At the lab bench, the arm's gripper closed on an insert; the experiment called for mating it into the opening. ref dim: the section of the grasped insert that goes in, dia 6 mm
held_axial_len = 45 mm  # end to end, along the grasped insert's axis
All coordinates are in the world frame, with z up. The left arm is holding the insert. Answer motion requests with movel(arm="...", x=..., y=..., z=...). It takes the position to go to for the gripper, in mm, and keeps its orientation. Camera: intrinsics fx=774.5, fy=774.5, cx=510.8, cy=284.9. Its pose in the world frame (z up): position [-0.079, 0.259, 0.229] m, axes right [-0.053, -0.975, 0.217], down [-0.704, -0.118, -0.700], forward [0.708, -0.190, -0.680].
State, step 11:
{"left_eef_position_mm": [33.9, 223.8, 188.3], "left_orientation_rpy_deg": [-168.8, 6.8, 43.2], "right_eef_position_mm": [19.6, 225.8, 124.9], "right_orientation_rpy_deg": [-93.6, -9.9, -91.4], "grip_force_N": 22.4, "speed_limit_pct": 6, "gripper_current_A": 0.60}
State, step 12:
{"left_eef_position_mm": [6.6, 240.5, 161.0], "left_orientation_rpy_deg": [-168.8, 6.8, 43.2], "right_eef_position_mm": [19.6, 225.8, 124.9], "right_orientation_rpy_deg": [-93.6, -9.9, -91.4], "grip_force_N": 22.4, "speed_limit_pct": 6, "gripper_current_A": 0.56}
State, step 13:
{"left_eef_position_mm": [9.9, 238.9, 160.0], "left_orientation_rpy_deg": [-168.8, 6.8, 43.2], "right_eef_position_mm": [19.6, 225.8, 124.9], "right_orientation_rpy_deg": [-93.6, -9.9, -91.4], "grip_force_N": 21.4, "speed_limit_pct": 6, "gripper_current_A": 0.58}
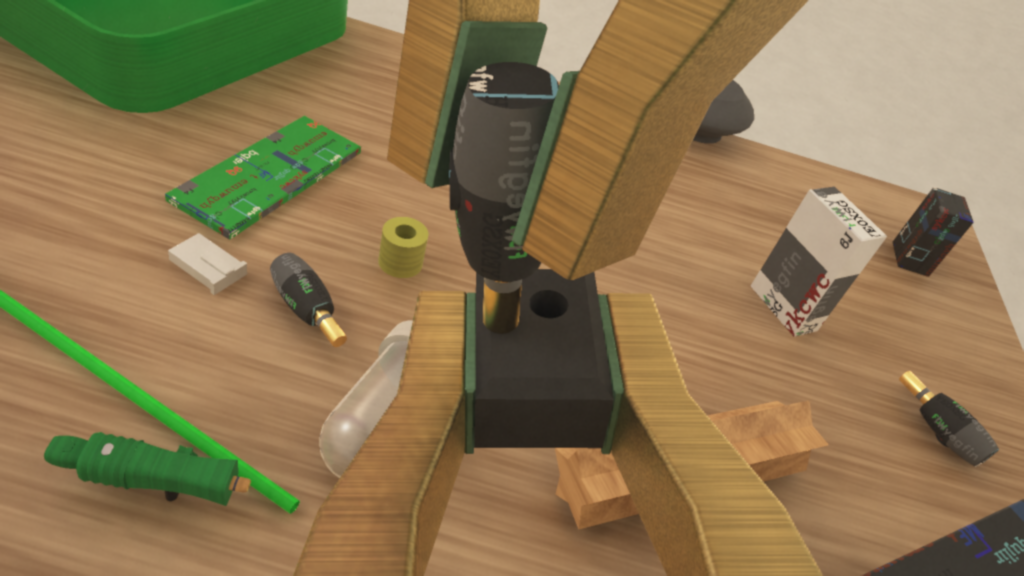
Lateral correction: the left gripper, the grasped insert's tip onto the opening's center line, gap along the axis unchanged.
movel(arm="left", x=14.5, y=230.5, z=161.5)
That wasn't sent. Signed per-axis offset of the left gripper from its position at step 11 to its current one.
[-24.0, 15.1, -28.3]
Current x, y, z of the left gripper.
[9.9, 238.9, 160.0]
